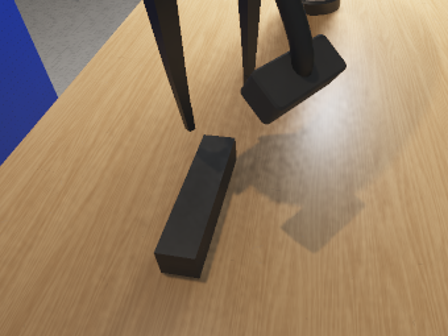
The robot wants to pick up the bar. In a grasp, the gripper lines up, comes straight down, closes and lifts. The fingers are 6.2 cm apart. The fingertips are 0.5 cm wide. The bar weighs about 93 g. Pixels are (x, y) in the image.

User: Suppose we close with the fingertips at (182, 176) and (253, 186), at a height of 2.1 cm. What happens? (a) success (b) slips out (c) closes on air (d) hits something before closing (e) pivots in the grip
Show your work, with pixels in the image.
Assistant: Way in: clear.
The fingers overlap it by 0.6 cm from their tips.
Width at the pads: 3.0 cm
Once gripped, the pads press on it about 5° from head-on.
Weight: about 93 g
Center of mass: (202, 198), 1.4 cm horizontally from the middle of where it's gripped
The pads can hold that.
Answer: a
